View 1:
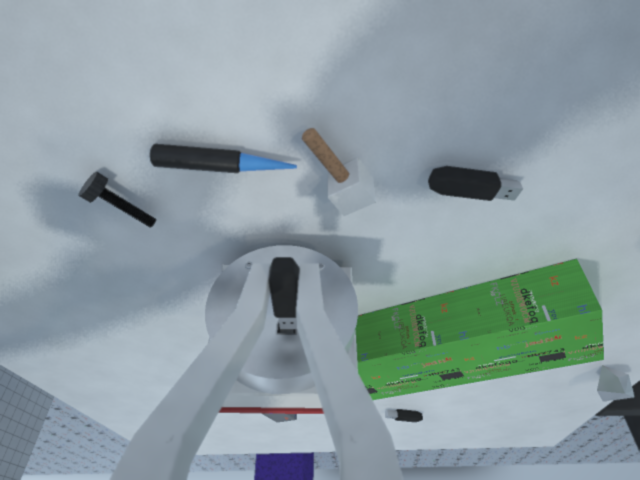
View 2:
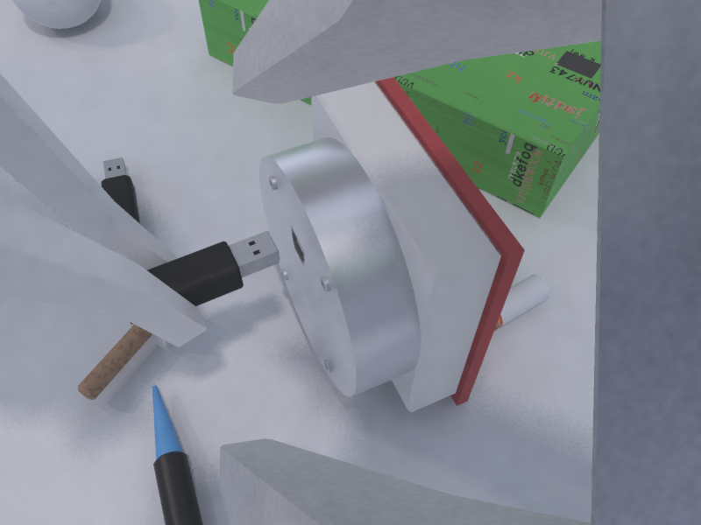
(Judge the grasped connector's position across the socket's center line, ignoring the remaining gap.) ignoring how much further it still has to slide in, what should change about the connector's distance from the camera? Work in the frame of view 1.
make it farther
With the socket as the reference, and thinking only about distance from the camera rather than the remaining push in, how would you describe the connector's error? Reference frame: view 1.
Closer to the camera than the target
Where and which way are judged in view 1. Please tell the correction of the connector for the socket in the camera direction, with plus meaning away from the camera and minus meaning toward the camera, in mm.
+1.6 mm
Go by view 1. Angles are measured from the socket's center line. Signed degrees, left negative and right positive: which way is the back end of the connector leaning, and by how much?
-1.7°
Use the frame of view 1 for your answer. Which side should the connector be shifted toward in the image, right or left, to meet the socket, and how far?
Left, 1.3 mm
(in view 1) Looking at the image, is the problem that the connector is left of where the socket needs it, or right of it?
It's right of it.
